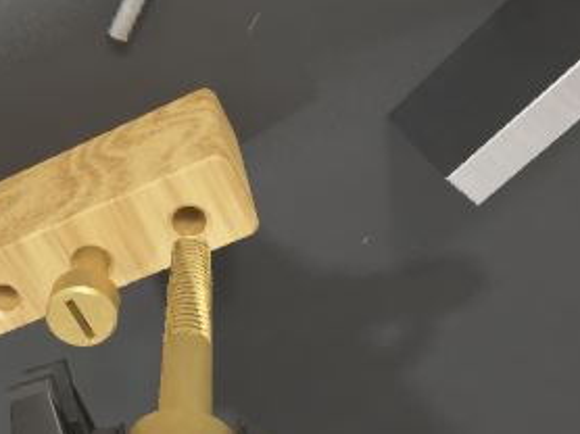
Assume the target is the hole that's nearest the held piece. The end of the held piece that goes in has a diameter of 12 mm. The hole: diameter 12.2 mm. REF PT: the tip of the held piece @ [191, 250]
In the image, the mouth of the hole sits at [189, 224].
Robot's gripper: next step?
Tilt the held piece's back end 3° right and 6° to the near side, pivoting on its leading end. Shift the held piece 7 mm to the far side. Then push it straight in.
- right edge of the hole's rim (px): [207, 224]
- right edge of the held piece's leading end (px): [210, 250]
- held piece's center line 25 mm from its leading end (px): [188, 311]
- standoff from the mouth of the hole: 27 mm
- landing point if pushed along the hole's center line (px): [188, 206]
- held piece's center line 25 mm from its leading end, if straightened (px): [194, 303]
